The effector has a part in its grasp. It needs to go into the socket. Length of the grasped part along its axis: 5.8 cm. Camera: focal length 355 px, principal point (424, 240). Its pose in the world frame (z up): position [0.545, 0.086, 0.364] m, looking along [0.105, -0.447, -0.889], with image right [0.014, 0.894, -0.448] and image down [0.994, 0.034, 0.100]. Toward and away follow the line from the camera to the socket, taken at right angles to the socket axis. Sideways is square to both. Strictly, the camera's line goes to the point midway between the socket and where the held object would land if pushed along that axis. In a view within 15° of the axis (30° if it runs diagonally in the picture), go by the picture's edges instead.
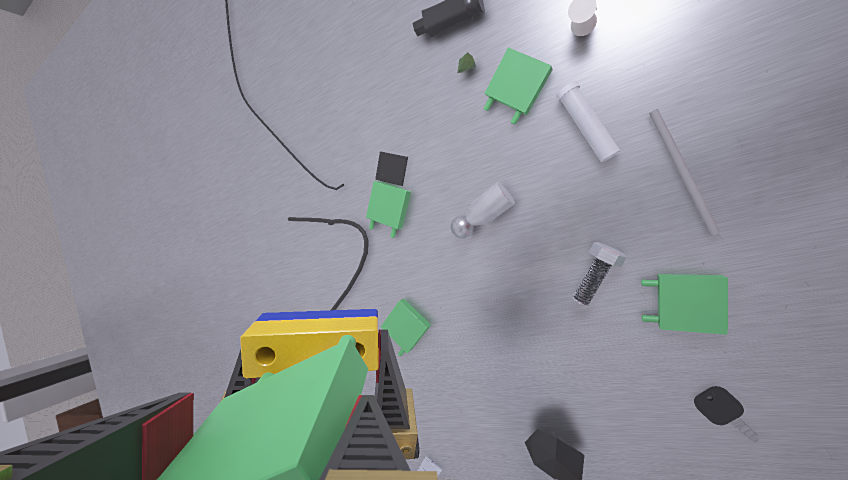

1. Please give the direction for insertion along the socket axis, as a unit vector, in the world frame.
[-0.04, -0.56, -0.83]
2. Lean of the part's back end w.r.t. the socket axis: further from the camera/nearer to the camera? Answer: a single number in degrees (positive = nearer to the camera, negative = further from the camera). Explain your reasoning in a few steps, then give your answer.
If it were straight, the part would be seen about 28° from end-on
It's seen about 36° from end-on
Its back end leans 36 - 28 = 8° further from the camera, so its leading end points nearer to the camera
=> -8
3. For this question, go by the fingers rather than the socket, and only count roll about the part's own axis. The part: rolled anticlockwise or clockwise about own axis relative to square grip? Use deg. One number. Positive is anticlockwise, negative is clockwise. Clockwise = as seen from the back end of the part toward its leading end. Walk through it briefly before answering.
Across its leading end, its midline runs from (304, 354) to (312, 366)
Square in the fingers, that would run from (308, 353) to (309, 367)
So it's rolled about 28° anticlockwise
=> +28
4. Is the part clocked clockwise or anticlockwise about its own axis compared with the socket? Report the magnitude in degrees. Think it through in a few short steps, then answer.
Across its leading end, its midline runs from (304, 354) to (312, 366)
Matched to the socket, that would run from (308, 353) to (309, 367)
So it's rolled about 28° anticlockwise
=> 28° anticlockwise
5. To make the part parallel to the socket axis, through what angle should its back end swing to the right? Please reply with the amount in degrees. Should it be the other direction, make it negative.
+5
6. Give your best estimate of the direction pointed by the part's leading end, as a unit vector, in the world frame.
[-0.12, -0.44, -0.89]
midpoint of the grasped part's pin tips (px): (308, 360)
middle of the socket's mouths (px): (311, 353)
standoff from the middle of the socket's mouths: 5.2 mm
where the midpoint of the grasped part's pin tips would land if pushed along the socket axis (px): (311, 353)
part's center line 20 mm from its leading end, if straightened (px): (295, 392)
